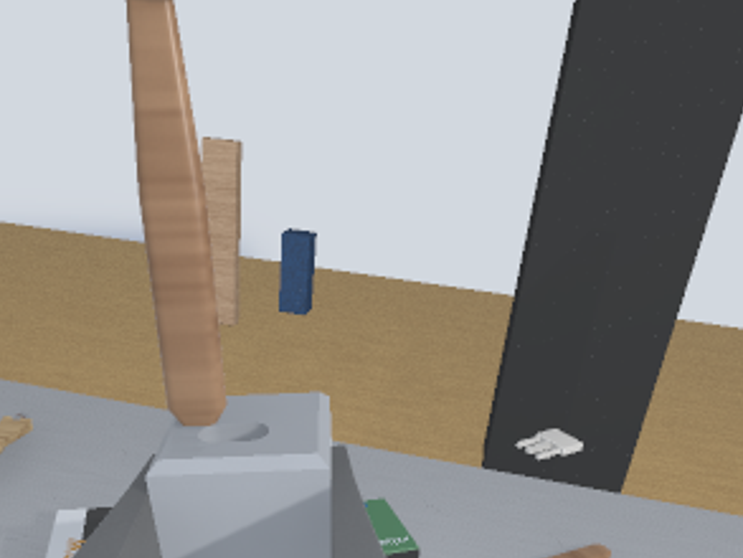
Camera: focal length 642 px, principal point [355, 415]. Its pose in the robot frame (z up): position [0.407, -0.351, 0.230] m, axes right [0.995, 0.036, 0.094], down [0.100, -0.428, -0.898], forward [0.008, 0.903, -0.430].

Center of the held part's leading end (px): [199, 422]
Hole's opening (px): [233, 432]
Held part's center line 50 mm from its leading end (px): [171, 186]
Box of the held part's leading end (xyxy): [181, 419, 216, 426]
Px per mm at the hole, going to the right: 4.6
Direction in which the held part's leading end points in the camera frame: [0.02, 0.93, 0.36]

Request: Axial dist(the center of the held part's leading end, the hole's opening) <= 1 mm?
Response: Yes
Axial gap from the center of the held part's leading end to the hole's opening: 1 mm
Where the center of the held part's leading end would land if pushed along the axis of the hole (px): [199, 425]
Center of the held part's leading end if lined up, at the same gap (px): [233, 429]

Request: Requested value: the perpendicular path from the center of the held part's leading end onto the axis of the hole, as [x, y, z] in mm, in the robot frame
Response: [8.3, -3.1, 0.9]

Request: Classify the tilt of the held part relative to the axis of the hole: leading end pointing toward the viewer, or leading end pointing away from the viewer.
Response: Toward

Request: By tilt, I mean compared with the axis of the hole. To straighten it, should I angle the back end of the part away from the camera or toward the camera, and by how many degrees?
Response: Toward the camera, 6 degrees

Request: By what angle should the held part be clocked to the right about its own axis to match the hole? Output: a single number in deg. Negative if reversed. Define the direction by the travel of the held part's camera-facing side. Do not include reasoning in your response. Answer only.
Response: 2

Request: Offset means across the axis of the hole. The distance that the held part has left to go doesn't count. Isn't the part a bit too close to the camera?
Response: No

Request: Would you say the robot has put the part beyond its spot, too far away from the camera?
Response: Yes

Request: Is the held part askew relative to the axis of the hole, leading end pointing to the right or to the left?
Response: Left

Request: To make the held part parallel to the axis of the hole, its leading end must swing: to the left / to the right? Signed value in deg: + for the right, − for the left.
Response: 2
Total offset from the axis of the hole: 9 mm
